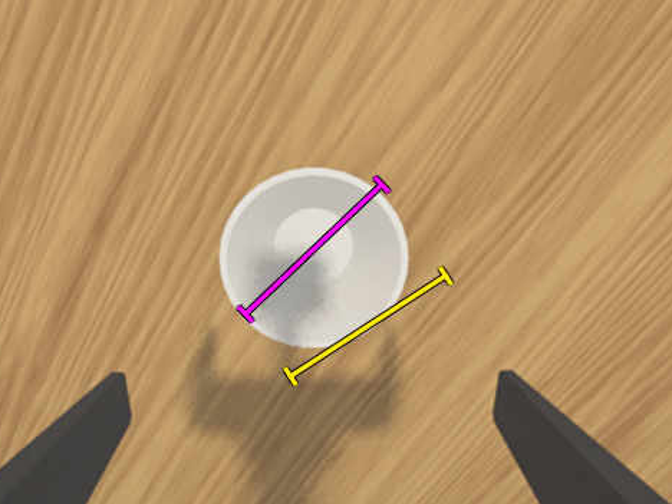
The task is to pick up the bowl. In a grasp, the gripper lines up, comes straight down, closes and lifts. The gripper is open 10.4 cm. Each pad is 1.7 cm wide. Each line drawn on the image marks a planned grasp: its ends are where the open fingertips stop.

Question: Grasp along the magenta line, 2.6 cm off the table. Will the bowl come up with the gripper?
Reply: Yes.
